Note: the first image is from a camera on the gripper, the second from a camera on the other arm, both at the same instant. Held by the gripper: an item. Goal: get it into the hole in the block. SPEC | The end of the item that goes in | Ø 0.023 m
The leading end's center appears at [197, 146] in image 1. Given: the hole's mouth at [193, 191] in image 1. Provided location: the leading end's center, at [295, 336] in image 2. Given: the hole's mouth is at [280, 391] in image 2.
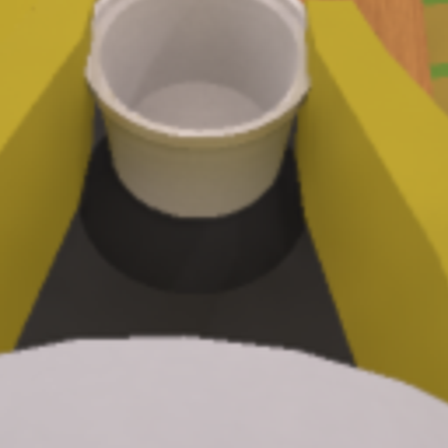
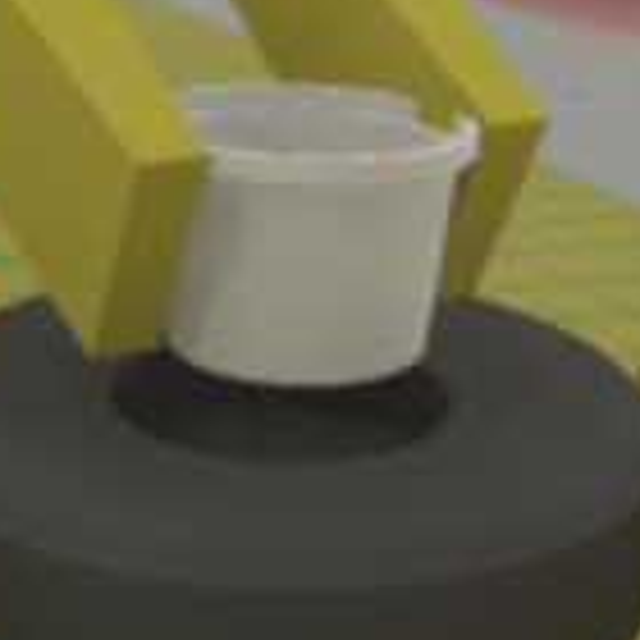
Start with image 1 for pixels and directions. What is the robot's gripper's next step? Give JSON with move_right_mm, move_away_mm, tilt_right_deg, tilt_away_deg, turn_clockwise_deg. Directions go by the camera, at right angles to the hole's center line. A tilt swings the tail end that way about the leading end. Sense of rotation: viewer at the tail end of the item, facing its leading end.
{"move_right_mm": -0.2, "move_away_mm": -2.7, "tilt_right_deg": 0, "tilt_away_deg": 0, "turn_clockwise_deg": 0}

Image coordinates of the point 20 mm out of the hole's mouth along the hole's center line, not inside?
[197, 92]

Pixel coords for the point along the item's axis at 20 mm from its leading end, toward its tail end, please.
[199, 42]

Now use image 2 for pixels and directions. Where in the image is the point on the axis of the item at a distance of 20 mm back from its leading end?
[304, 118]

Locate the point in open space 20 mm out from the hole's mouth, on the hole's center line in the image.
[287, 181]

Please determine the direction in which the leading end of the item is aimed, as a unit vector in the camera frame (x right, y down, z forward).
[-0.04, 0.97, 0.25]

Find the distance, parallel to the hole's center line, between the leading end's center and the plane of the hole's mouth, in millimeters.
6 mm

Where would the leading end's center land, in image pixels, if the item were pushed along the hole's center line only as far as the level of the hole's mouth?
[293, 402]

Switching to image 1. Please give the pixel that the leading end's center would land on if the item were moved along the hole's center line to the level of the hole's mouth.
[196, 175]
